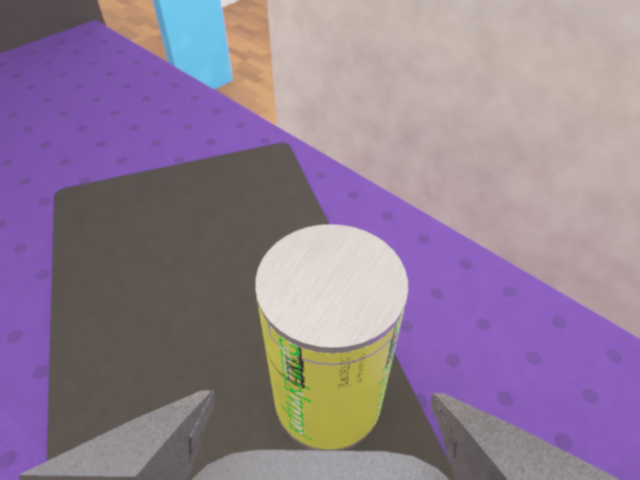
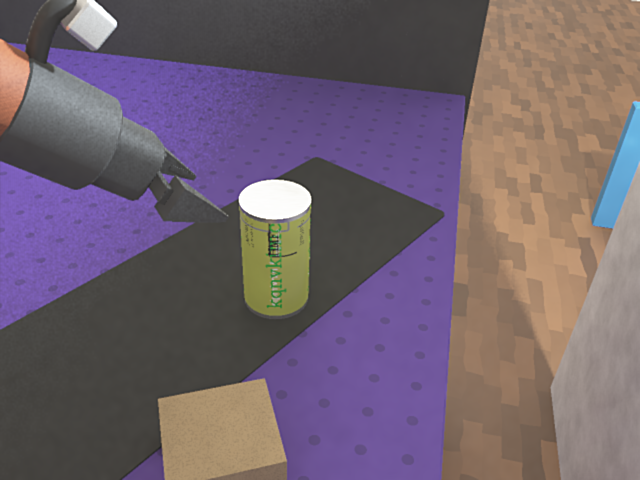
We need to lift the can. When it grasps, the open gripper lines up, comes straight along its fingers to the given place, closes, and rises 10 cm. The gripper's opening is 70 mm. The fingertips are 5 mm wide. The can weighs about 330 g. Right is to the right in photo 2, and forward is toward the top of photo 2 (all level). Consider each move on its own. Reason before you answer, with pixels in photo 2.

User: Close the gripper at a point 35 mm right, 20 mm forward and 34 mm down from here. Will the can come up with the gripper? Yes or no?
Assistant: Open fingertips: [238, 199] and [270, 237]
Their height above the table: 105 mm
Way in: clear.
The fingers overlap it by 17 mm from their tips.
They meet a corner or a slope.
That's too steep for friction to hold.
Answer: No

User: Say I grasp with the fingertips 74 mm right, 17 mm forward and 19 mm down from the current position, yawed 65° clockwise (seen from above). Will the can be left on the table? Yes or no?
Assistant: Open fingertips: [271, 224] and [317, 191]
Their height above the table: 120 mm
Way in: clear.
The fingers overlap it by 5 mm from their tips.
They meet a corner or a slope.
That's too steep for friction to hold.
Answer: Yes

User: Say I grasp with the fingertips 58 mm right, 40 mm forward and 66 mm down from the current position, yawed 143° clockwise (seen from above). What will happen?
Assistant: Open fingertips: [248, 225] and [312, 242]
Their height above the table: 73 mm
Way in: clear.
The fingers overlap it by 29 mm from their tips.
Width at the pads: 61 mm
Once gripped, the pads press on it about 20° from head-on.
Weight: about 330 g
Center of mass: [275, 250]
The pads can hold that.
Answer: It's held firmly, and lifts cleanly.
